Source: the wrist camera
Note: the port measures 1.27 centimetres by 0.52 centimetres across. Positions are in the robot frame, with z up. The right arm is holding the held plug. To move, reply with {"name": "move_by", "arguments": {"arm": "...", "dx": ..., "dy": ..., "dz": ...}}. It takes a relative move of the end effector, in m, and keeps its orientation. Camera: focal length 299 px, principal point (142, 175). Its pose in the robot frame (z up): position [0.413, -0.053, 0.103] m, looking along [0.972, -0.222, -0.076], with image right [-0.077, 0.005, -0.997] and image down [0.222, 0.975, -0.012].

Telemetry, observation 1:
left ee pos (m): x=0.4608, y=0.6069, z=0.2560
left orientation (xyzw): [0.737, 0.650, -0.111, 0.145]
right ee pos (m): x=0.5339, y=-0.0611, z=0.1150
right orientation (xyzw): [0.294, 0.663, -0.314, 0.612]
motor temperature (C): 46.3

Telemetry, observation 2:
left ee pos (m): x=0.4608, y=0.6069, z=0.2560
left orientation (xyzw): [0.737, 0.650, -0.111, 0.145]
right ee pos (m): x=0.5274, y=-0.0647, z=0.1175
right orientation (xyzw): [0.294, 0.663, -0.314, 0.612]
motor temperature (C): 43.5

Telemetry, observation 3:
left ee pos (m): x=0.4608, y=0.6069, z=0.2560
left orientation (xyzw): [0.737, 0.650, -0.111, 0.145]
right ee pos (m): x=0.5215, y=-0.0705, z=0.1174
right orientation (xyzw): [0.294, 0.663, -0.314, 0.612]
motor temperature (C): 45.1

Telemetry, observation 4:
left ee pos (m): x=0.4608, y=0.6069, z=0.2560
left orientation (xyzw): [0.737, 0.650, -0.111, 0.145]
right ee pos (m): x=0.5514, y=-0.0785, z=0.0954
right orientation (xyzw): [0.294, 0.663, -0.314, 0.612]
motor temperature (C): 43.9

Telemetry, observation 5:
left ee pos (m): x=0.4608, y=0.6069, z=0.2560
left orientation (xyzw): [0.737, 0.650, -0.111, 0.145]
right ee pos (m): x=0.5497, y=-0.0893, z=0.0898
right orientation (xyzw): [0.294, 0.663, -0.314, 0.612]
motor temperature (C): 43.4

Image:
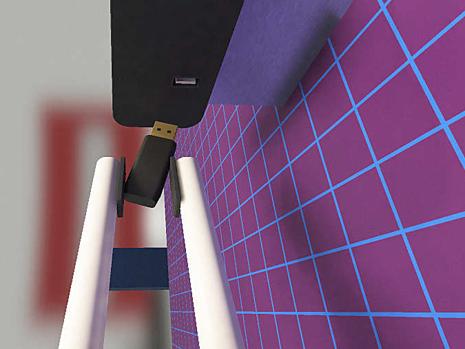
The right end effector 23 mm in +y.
{"name": "move_by", "arguments": {"arm": "right", "dx": 0.0000, "dy": 0.0230, "dz": 0.0000}}

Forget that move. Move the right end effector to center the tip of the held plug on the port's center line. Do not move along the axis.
{"name": "move_by", "arguments": {"arm": "right", "dx": -0.0201, "dy": -0.0067, "dz": -0.0073}}

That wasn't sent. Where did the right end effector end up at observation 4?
x=0.5514, y=-0.0785, z=0.0954
